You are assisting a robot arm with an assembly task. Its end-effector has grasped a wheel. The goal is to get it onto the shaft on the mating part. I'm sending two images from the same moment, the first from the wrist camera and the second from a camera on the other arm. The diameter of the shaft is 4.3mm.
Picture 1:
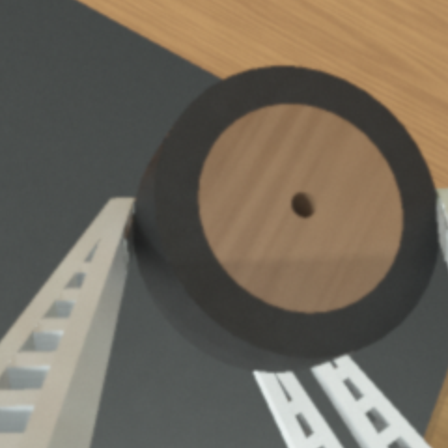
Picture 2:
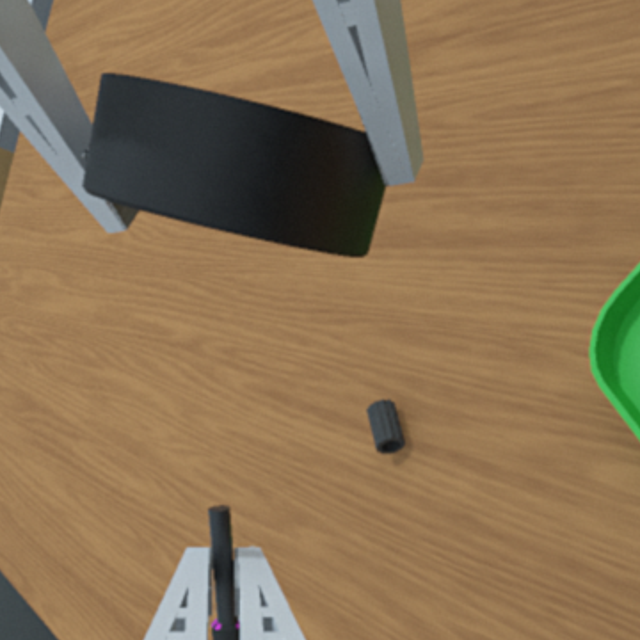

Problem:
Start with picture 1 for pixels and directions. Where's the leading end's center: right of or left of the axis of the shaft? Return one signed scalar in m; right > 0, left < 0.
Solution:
0.0016
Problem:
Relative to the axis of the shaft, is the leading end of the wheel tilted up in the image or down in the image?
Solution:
Down
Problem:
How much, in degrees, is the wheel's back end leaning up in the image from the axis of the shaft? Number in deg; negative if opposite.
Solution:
6.5
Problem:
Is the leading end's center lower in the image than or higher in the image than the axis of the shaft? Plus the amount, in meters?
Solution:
0.0066 m higher
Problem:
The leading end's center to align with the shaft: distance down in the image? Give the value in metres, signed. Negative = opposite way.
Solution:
0.0066
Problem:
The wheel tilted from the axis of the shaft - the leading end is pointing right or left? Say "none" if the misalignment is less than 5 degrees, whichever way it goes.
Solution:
Left
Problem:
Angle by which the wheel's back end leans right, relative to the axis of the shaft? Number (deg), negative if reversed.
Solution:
16.3
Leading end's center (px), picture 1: [269, 233]
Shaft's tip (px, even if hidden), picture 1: [255, 294]
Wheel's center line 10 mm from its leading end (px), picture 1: [286, 219]
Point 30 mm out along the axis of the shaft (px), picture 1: [257, 280]
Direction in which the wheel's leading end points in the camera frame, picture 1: [-0.32, 0.33, 0.89]
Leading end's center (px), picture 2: [225, 224]
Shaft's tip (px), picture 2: [219, 508]
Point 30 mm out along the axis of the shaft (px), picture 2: [206, 350]
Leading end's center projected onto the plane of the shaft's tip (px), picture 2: [245, 500]
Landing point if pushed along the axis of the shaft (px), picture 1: [262, 266]
